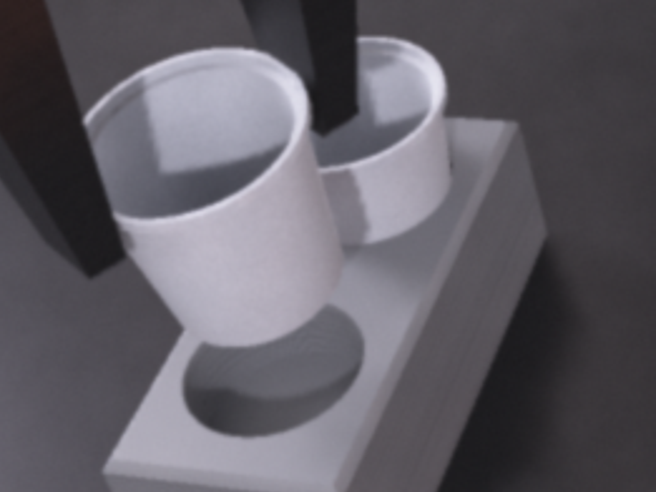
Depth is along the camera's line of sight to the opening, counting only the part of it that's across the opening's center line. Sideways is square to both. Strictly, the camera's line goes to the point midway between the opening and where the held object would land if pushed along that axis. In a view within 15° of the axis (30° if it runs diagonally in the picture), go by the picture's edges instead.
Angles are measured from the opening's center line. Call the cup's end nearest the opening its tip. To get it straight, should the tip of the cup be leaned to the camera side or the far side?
Lean it 3° to the camera side.
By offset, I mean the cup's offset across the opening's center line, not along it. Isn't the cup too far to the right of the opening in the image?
Yes
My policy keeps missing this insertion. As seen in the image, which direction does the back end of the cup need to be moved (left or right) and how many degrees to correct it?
Right, 3 degrees
